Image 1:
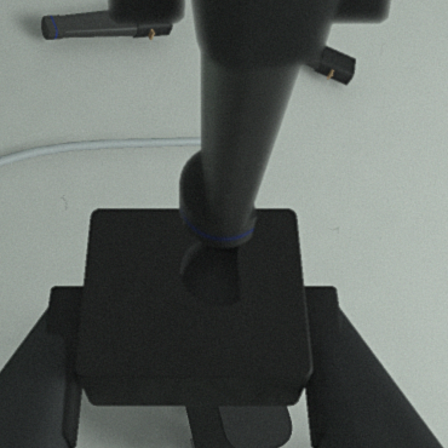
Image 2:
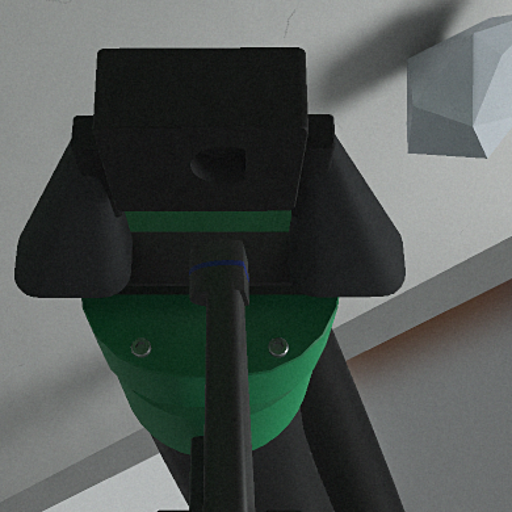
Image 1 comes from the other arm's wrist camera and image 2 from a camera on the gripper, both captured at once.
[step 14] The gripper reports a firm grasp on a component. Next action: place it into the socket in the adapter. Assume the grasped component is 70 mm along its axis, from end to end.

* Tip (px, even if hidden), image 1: (221, 209)
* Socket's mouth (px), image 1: (218, 270)
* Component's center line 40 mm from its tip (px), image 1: (243, 46)
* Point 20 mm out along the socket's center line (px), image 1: (222, 211)
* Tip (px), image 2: (225, 251)
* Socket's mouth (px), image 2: (225, 165)
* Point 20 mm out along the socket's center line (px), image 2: (225, 265)
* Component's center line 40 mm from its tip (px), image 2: (229, 482)
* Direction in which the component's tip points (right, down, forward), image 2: [-0.02, -0.98, 0.18]
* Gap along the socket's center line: 18 mm
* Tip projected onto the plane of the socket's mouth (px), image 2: (225, 161)
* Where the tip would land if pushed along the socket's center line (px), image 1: (218, 261)
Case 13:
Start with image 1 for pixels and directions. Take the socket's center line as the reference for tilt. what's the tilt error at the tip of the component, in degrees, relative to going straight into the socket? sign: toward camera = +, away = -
-6.4°
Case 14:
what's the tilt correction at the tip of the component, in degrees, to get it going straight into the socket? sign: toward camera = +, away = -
+6.4°
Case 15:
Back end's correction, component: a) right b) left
b
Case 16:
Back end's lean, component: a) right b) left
a
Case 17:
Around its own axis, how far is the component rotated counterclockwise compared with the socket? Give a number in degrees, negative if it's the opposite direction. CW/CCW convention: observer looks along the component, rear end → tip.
6.3
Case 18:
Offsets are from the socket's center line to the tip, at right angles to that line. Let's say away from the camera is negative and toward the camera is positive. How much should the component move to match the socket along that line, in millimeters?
+2 mm
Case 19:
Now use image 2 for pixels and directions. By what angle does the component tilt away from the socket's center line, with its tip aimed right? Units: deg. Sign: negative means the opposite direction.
-1.0
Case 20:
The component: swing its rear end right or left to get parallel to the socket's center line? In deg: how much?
Left, 1.0°
